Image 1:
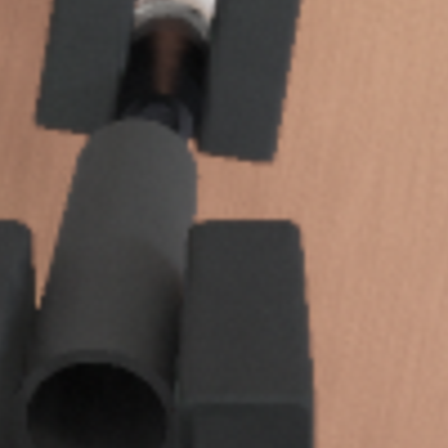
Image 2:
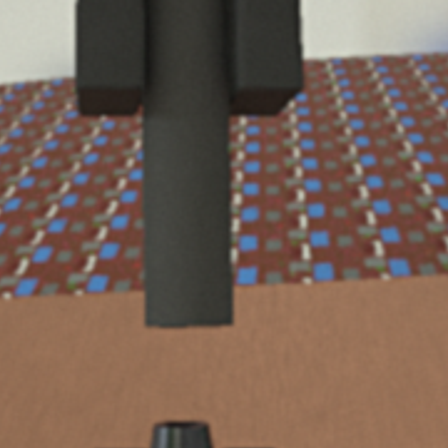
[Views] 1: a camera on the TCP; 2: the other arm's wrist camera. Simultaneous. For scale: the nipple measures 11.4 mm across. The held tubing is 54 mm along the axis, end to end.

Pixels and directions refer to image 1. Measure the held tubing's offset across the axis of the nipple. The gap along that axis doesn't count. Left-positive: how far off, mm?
2 mm

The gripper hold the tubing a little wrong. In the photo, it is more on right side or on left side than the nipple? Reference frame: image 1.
Left side
